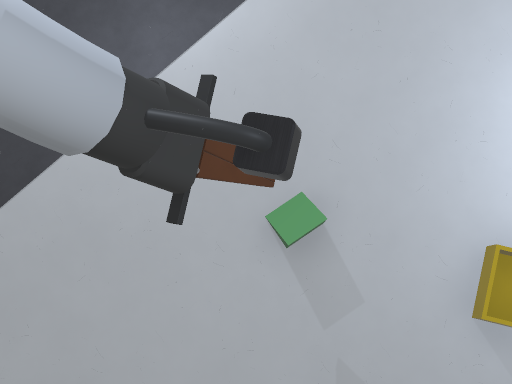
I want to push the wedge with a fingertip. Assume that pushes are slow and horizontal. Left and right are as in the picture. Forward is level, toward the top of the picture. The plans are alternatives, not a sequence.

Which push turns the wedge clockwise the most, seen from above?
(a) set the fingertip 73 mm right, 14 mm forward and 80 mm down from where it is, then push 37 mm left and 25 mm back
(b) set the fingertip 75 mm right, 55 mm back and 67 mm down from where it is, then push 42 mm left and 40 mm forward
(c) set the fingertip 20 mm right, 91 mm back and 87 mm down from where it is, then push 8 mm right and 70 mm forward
(c)

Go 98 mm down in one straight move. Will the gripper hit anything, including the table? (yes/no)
yes

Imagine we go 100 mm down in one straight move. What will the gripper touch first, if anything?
The table

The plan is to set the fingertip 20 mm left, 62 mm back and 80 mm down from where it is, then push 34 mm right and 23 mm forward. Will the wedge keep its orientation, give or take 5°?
Yes

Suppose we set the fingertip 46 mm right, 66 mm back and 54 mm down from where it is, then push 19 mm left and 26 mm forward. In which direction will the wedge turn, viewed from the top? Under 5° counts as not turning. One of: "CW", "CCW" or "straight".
CW

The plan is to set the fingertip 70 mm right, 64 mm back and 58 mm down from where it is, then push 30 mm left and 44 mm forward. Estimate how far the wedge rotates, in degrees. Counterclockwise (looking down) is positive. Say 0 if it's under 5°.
46

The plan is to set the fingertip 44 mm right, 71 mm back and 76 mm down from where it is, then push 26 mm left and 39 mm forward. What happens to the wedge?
It slides, and turns clockwise by about 55° (seen from above).

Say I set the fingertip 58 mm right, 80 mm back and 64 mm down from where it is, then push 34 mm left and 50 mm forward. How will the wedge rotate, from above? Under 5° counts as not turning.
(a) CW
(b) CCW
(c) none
a
